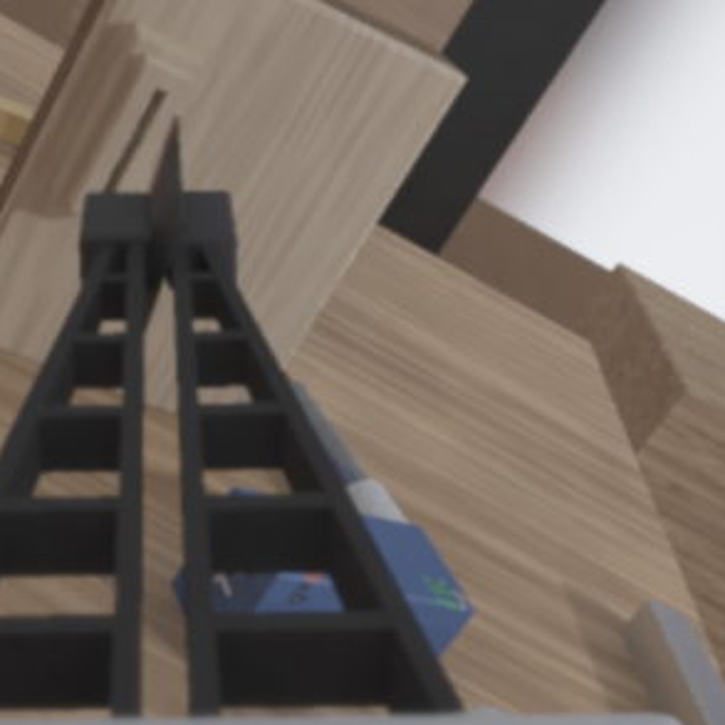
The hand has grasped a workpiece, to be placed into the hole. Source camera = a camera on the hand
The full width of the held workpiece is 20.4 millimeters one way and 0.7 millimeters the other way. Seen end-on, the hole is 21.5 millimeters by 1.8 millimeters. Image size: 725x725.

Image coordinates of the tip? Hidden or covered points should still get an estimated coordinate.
(155, 168)
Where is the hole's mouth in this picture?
(130, 148)
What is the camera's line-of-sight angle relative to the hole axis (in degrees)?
22 degrees
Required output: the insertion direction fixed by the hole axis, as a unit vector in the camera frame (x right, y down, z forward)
[-0.09, -0.44, 0.89]
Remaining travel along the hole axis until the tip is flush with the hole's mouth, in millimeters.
13.4 mm
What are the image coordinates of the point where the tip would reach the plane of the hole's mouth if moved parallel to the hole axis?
(147, 136)
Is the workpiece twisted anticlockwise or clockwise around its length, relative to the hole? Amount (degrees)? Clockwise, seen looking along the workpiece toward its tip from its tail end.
anticlockwise, 9 degrees
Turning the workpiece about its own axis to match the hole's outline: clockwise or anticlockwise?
clockwise
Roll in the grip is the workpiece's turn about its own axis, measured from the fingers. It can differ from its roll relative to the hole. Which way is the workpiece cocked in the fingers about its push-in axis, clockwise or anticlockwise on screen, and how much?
clockwise, 18°
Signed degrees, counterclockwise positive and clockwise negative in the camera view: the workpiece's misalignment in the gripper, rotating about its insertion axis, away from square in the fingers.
-18°
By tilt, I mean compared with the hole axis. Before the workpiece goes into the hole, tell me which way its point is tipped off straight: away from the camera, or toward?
Away
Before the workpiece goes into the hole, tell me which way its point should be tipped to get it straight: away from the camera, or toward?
Toward
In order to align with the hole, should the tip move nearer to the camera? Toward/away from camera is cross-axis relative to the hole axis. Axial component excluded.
no
